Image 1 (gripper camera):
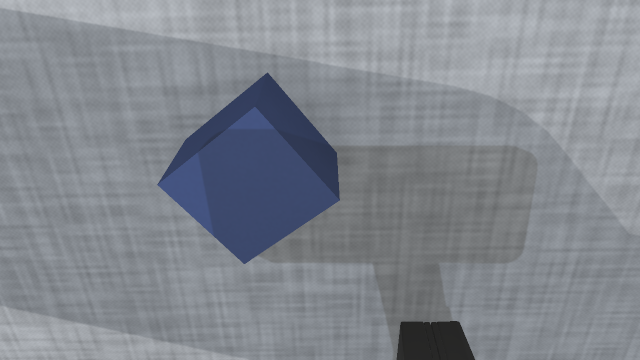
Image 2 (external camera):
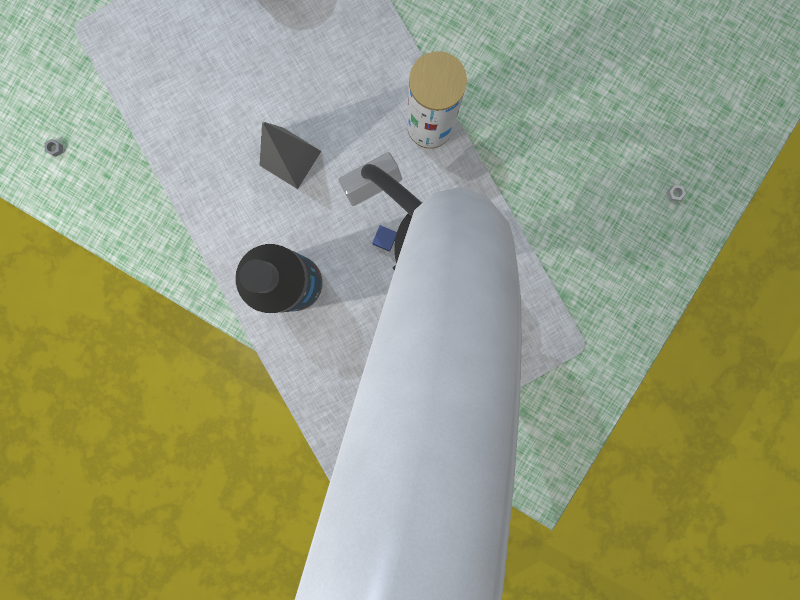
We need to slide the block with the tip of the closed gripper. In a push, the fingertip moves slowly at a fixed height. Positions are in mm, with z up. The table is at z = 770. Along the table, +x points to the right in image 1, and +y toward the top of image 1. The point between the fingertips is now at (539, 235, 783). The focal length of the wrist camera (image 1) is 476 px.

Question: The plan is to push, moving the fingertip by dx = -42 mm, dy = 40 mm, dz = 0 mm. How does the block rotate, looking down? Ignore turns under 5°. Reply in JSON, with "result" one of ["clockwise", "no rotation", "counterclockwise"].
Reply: {"result": "clockwise"}
